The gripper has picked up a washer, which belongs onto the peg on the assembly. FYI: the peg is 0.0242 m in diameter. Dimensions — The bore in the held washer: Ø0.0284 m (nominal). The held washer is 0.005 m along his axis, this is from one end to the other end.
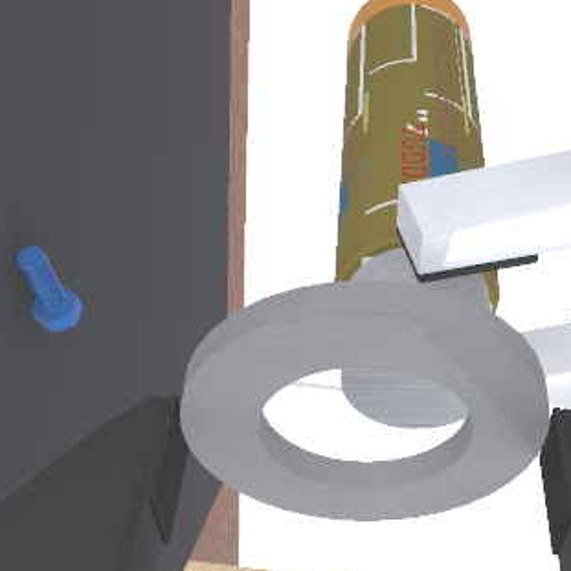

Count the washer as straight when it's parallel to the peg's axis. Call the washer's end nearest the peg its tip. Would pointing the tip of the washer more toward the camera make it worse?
Yes
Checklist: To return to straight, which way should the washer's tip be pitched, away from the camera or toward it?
The tip should be pitched 2.4° away from the camera.
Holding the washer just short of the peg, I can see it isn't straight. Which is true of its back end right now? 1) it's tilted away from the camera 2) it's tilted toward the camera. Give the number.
1
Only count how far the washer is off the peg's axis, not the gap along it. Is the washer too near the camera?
Yes
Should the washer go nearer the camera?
No
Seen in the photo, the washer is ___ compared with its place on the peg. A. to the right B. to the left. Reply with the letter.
B
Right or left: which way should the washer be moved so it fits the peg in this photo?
right
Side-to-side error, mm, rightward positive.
-7.6 mm
